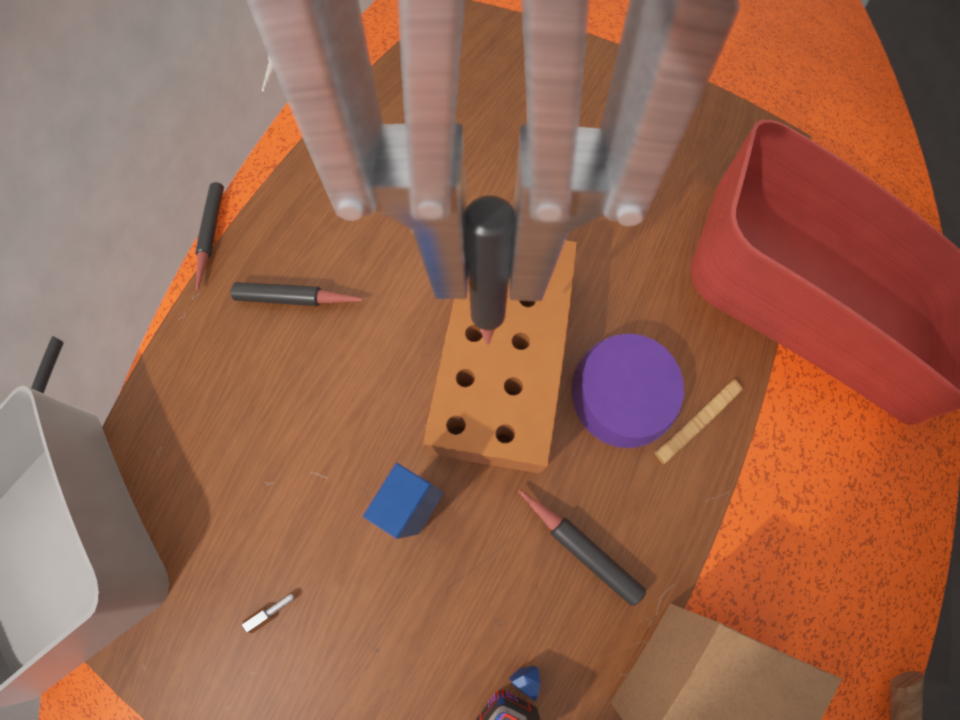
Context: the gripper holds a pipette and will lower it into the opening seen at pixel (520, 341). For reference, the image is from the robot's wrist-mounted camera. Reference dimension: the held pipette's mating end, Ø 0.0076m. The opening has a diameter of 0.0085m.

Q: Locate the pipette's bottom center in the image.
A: x=487, y=342
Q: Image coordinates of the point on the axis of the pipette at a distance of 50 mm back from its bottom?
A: x=488, y=278
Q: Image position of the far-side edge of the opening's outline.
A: x=521, y=332
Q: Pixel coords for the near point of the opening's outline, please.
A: x=519, y=350
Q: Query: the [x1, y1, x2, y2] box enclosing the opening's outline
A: [511, 332, 530, 350]
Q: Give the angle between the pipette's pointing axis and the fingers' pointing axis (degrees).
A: 0°
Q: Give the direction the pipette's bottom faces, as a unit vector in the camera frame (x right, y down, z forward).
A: [0.01, 0.32, 0.95]
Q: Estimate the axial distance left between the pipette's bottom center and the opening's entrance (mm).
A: 39.7 mm
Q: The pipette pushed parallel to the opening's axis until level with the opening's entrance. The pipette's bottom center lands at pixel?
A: x=486, y=374
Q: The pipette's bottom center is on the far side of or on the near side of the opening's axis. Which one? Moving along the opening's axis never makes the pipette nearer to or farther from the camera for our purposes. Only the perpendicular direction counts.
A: near side
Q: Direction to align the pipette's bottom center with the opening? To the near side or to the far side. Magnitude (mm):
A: far side, 17.5 mm
